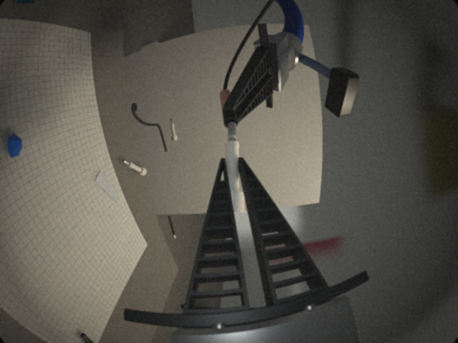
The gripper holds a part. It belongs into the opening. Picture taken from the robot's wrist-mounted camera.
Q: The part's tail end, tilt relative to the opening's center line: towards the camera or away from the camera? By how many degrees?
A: Away, 19.4°

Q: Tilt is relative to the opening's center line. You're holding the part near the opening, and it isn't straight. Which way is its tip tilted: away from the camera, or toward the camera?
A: toward

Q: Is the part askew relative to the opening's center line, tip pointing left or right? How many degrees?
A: Right, 9.1°

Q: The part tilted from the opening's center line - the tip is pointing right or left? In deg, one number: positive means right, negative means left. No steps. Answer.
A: 9.1

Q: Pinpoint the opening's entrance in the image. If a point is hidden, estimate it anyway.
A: (231, 123)

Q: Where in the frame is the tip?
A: (231, 124)

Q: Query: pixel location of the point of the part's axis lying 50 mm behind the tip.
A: (232, 188)

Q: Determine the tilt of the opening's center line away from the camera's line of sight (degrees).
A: 39.5°

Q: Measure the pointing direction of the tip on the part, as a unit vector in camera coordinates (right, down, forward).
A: [0.00, -0.97, 0.26]

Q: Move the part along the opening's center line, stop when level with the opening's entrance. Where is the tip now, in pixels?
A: (231, 121)
